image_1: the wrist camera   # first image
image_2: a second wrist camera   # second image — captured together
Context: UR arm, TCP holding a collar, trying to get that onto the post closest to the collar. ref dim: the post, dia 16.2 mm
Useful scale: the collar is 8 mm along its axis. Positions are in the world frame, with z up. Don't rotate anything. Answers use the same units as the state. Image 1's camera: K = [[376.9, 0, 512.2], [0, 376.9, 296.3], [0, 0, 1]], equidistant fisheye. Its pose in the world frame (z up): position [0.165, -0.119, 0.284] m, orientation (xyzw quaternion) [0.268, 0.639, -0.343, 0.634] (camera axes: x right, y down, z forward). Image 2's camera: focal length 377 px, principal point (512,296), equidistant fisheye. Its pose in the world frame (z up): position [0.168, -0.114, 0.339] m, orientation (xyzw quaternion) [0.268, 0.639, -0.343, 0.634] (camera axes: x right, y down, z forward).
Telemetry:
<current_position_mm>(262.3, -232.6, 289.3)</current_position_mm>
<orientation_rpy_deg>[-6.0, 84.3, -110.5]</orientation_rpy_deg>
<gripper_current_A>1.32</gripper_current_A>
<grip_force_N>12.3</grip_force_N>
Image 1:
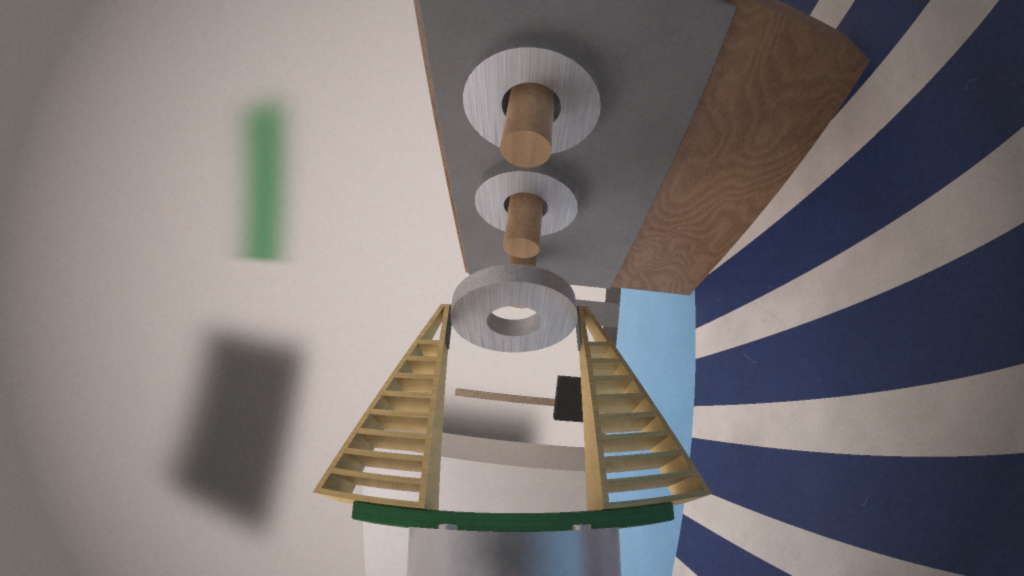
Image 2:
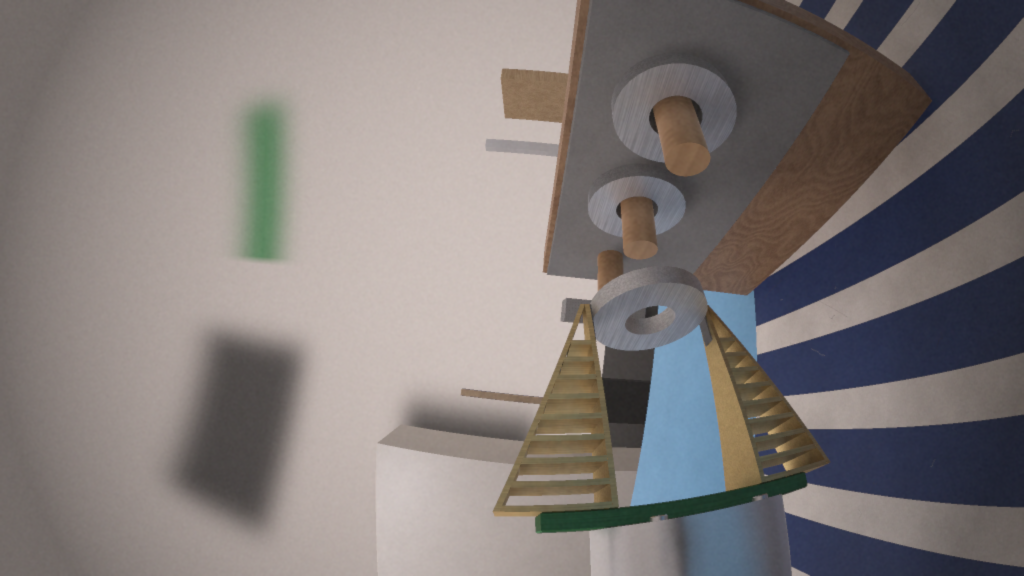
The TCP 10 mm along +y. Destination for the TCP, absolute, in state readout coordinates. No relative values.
(262.3, -222.6, 289.3)
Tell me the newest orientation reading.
[-6.0, 84.3, -110.5]
